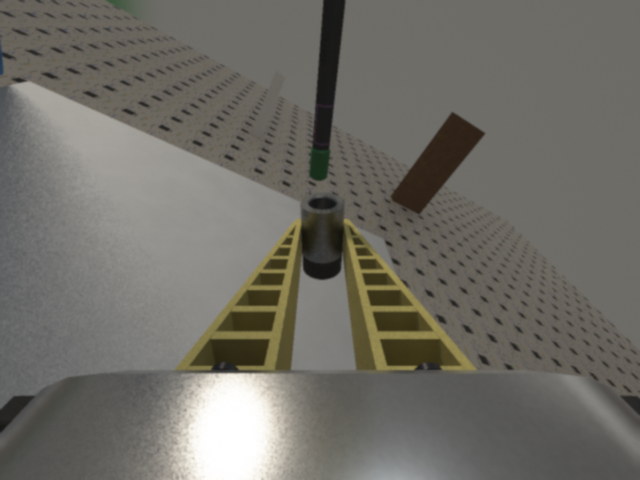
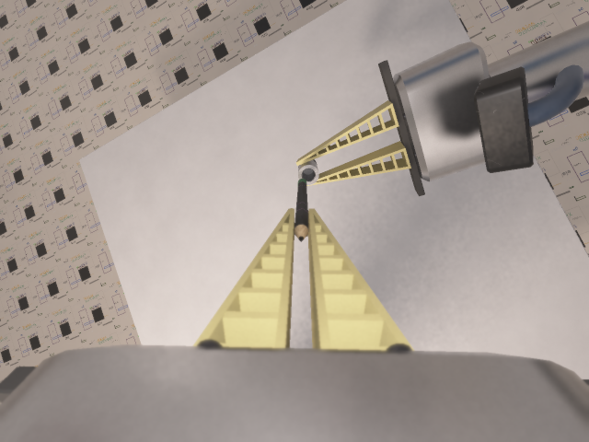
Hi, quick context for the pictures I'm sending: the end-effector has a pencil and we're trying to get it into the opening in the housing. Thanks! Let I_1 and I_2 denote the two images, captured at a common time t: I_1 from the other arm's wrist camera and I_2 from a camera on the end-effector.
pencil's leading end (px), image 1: (318, 177)
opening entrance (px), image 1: (322, 202)
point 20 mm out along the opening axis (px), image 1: (322, 158)
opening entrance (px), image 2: (308, 175)
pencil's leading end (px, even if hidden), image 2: (302, 182)
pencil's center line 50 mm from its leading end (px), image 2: (302, 195)
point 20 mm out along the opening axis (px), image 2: (309, 181)
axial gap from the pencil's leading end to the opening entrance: 8.5 mm
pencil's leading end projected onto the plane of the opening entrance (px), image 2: (302, 180)
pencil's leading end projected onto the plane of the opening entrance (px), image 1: (318, 194)
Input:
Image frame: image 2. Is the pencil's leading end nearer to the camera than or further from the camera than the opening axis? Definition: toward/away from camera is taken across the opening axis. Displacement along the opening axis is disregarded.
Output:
further
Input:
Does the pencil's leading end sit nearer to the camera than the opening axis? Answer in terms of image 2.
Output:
no
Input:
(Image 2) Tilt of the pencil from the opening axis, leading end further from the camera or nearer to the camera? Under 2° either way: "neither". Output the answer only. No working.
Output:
further
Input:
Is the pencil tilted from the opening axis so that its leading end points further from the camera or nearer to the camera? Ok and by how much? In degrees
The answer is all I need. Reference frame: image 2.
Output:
further, 5°
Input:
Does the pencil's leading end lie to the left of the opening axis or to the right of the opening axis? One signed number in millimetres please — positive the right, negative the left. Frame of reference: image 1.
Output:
-2.0
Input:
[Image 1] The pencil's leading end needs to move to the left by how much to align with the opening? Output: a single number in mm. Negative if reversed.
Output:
-2.0
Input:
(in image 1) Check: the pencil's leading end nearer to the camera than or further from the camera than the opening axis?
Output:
further
